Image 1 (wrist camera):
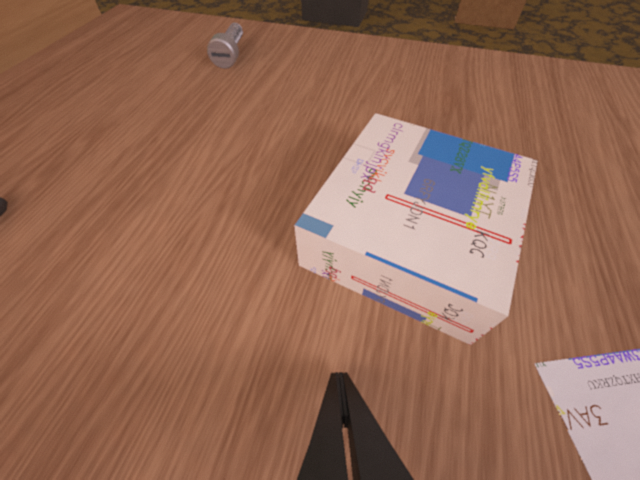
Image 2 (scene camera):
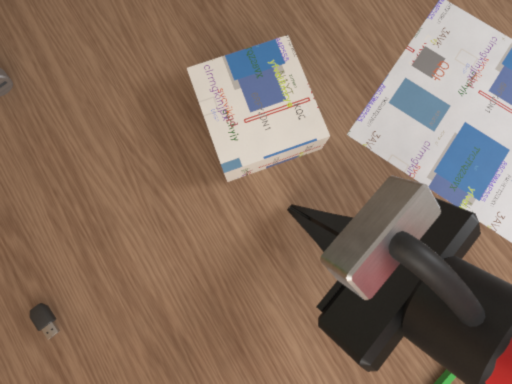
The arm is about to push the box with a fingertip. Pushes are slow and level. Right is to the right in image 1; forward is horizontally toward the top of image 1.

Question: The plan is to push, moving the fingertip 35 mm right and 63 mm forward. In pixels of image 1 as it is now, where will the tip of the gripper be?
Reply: (392, 268)

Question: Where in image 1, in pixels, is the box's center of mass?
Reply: (416, 213)

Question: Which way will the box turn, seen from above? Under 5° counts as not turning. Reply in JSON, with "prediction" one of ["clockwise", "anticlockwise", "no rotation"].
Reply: {"prediction": "no rotation"}
